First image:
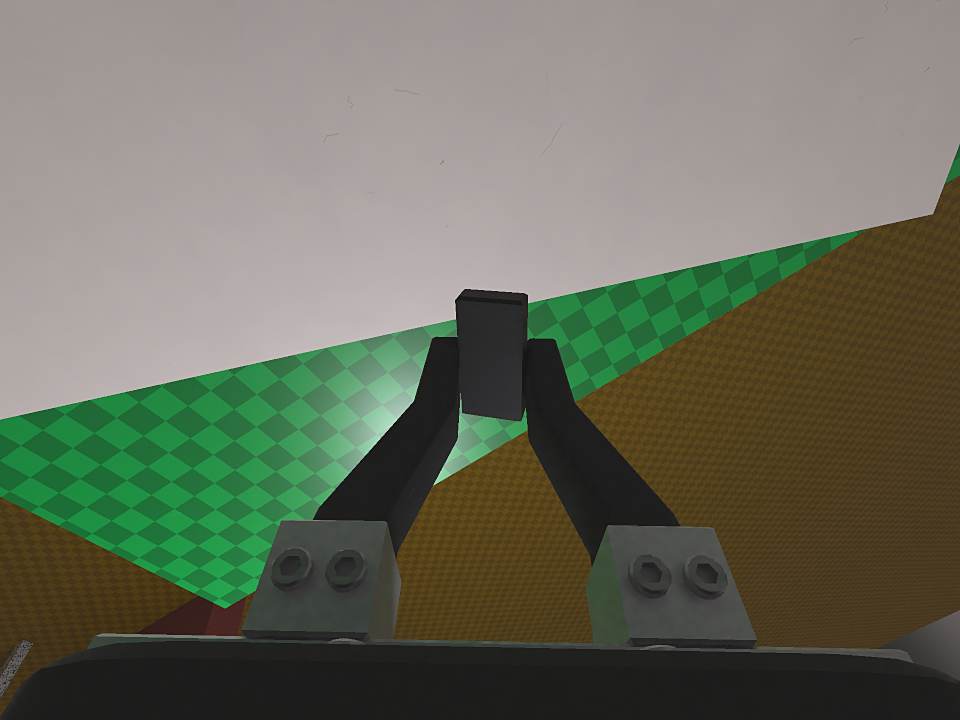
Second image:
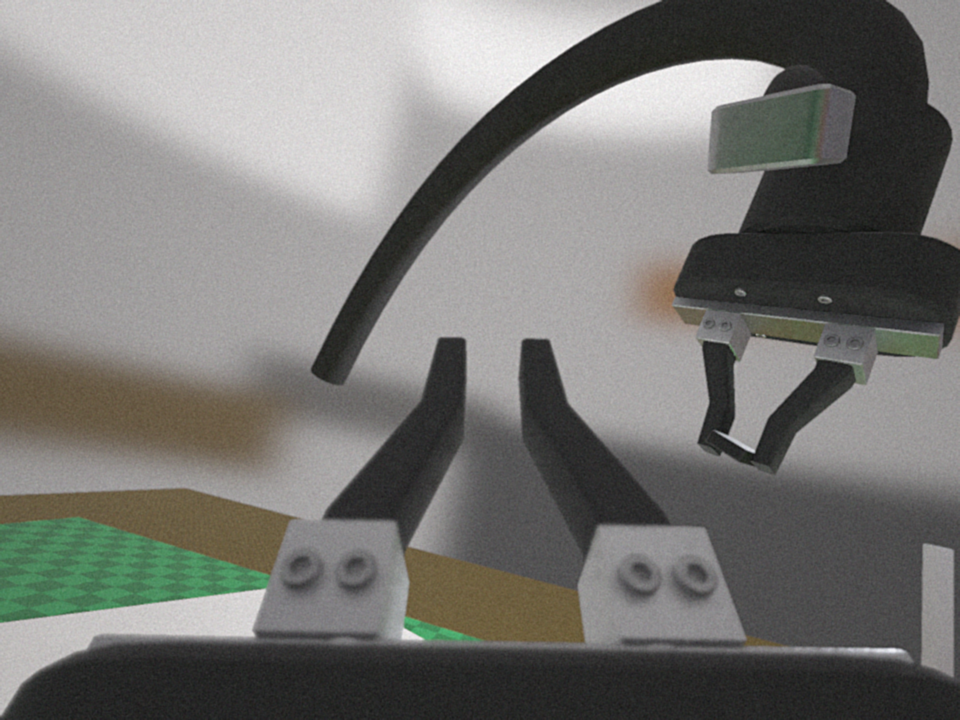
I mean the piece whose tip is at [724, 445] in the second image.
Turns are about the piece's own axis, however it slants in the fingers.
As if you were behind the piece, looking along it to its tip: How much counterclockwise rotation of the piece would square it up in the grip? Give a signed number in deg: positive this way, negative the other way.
-15

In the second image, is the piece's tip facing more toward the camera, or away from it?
Toward
